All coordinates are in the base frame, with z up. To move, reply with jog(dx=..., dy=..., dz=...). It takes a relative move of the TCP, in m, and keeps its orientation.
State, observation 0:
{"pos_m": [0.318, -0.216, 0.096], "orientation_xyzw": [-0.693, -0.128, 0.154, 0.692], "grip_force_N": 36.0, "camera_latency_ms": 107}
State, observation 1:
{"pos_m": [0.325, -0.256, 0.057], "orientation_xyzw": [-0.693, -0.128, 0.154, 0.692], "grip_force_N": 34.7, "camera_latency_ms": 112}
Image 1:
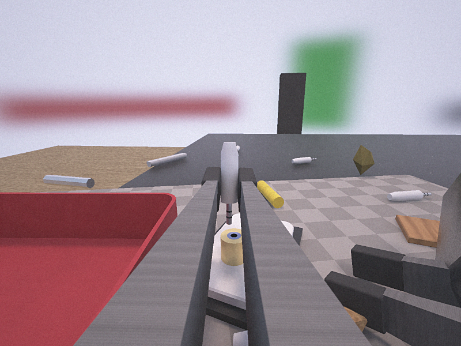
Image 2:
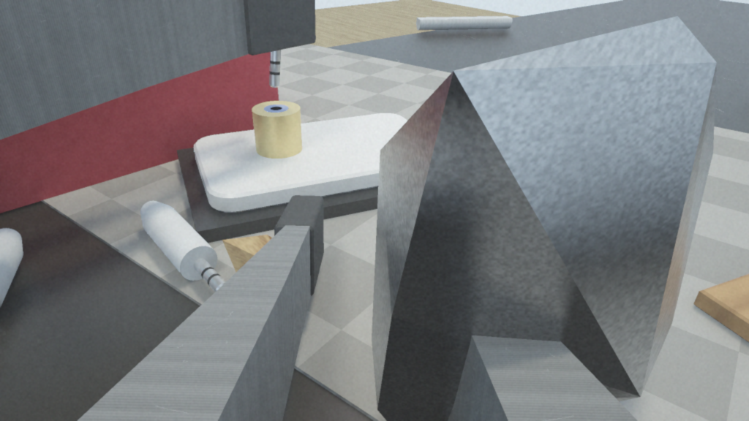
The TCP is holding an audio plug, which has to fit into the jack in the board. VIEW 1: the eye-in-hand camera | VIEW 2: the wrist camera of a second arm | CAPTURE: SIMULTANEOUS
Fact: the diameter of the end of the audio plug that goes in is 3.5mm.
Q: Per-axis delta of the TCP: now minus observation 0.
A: [0.007, -0.040, -0.039]
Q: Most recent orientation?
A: [-0.693, -0.128, 0.154, 0.692]
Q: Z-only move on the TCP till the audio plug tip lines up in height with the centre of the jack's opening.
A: jog(dx=0.000, dy=0.000, dz=-0.007)
